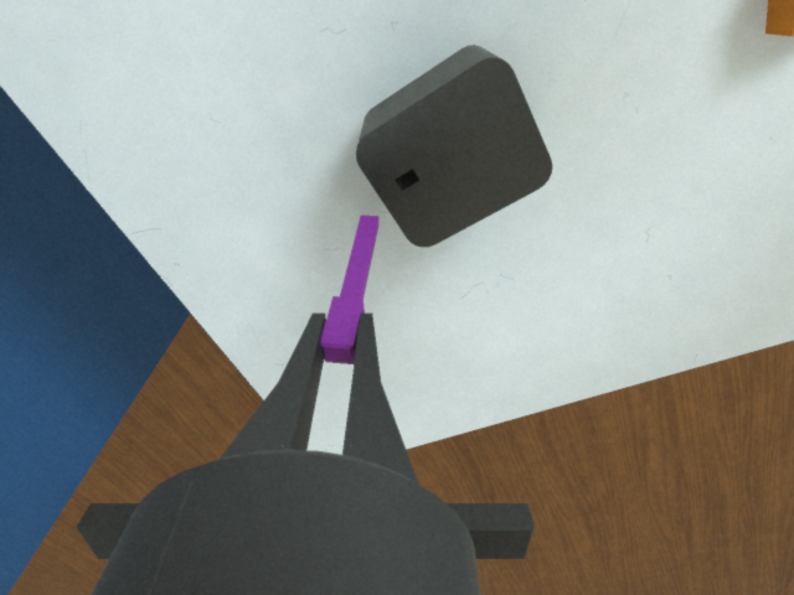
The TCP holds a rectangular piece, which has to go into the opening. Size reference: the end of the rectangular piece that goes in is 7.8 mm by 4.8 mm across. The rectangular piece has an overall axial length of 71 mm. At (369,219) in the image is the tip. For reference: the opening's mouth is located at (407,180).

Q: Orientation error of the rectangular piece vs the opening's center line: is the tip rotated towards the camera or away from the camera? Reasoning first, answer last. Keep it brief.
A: If it were straight, the rectangular piece would be seen about 24° from end-on
It's seen about 40° from end-on
Its tail end leans 40 - 24 = 16° away from the camera, so its tip points towards the camera
Answer: towards

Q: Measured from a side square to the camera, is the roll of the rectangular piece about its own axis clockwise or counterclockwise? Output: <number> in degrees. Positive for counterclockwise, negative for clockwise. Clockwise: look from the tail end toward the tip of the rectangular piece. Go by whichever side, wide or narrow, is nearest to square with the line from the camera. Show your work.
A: Across its tip, its midline runs from (361,219) to (378,220)
Square to the camera, that would run from (361,217) to (378,222)
So it's rolled about 14° counterclockwise
Answer: 14

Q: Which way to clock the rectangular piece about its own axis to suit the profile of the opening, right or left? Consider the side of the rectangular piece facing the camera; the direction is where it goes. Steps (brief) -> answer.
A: Across its tip, its midline runs from (361,219) to (378,220)
Matched to the opening, that would run from (362,223) to (377,216)
So it's rolled about 32° right
Answer: left

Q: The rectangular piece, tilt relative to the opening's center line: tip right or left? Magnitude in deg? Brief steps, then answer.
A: Tip at (369,219)
50 mm back along its center line: (349,307)
If it were straight, that would be at (363,279)
The difference has a component of 14.2 px left
At about 2.87 px/mm, that's 14.2 / 2.87 = 4.9 mm
Its tail end leans asin(4.9 / 50) = 6° that way, so its tip points right
Answer: right, 6 degrees

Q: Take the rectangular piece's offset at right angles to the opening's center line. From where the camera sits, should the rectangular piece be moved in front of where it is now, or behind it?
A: in front
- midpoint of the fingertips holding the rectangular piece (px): (344,325)
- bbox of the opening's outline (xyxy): [394, 168, 420, 191]
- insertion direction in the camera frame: [0.00, -0.55, 0.83]
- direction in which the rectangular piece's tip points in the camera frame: [0.11, -0.75, 0.66]
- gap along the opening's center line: 1.2 mm
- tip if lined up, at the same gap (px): (407,181)
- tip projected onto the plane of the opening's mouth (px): (370,218)
